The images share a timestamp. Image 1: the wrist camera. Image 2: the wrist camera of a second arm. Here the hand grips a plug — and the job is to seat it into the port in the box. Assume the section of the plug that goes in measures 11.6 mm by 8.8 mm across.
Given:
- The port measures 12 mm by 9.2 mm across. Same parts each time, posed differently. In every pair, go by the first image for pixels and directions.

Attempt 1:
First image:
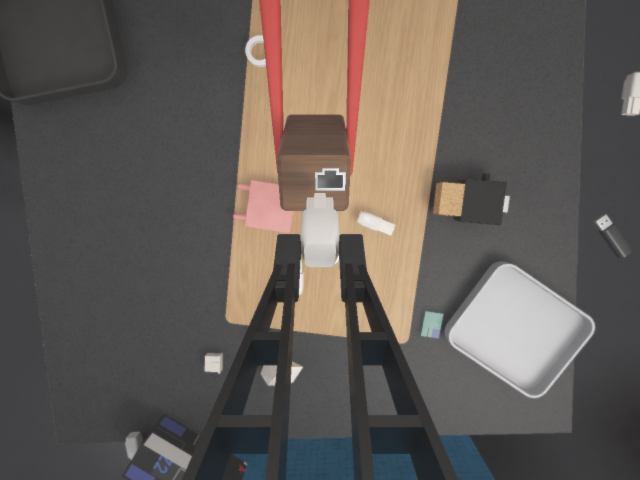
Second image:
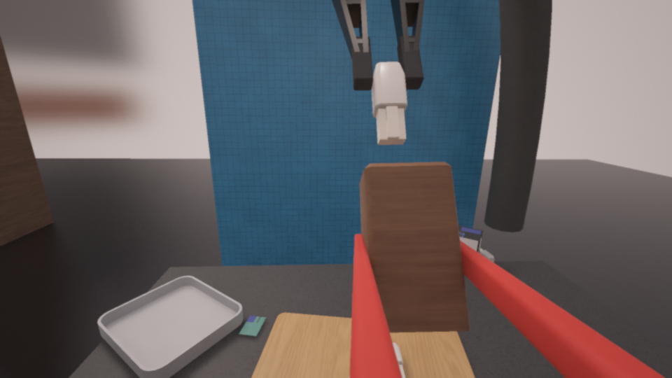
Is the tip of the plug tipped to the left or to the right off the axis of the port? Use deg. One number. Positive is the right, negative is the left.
0
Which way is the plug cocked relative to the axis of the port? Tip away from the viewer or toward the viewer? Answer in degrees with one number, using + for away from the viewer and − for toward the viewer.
0
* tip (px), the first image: (320, 203)
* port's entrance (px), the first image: (330, 181)
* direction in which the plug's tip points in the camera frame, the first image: [0.00, -0.59, 0.81]
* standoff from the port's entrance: 15 mm

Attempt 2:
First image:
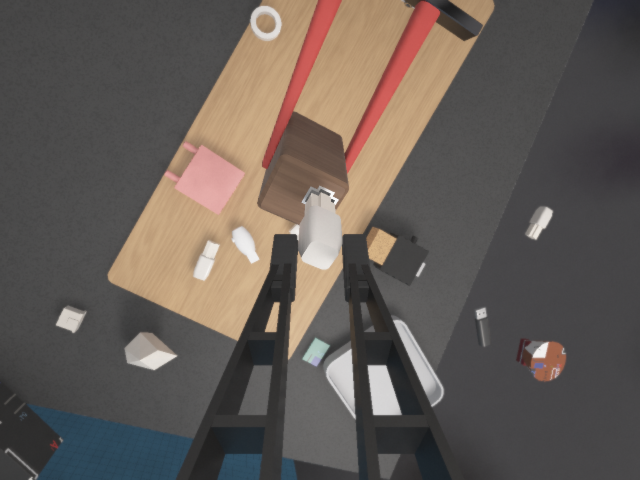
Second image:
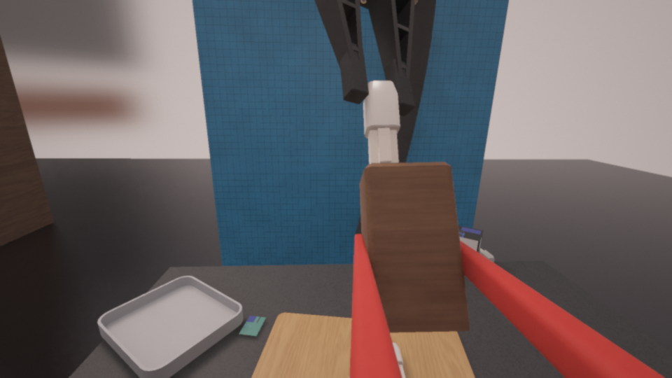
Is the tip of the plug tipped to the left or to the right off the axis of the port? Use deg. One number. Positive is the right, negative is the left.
0
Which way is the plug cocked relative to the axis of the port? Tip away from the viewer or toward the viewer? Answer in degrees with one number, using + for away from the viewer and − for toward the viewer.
0
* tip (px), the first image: (320, 203)
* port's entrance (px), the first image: (320, 200)
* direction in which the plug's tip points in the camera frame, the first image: [0.00, -0.59, 0.81]
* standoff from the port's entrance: 2 mm

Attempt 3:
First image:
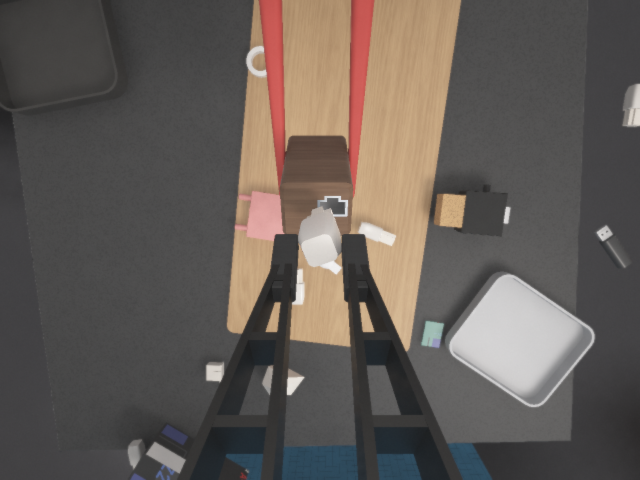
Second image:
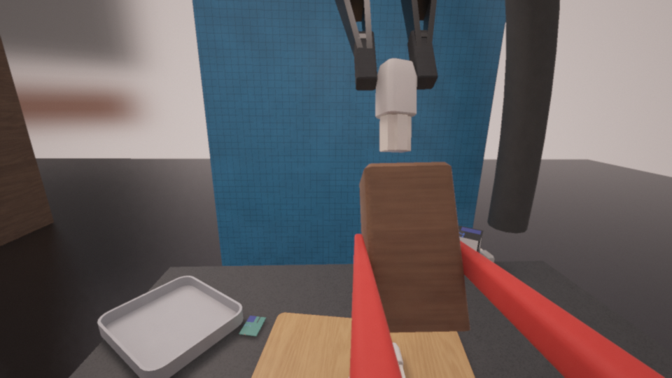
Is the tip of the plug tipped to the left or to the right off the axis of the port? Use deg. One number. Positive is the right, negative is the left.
1
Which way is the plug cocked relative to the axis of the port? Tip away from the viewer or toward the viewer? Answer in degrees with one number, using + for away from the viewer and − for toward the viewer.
15
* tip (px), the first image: (321, 218)
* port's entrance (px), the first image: (332, 208)
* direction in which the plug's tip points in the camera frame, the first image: [0.02, -0.37, 0.93]
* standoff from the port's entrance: 9 mm

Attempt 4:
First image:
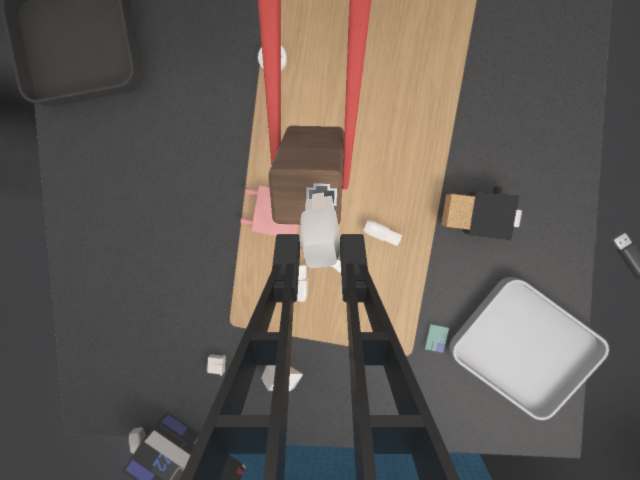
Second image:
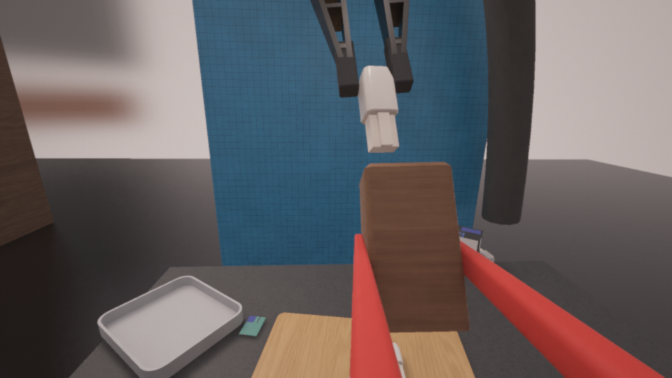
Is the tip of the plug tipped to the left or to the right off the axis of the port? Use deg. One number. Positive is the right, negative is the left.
-4
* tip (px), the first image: (320, 203)
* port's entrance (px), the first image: (321, 196)
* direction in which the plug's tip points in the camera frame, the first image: [0.00, -0.59, 0.81]
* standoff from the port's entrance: 9 mm
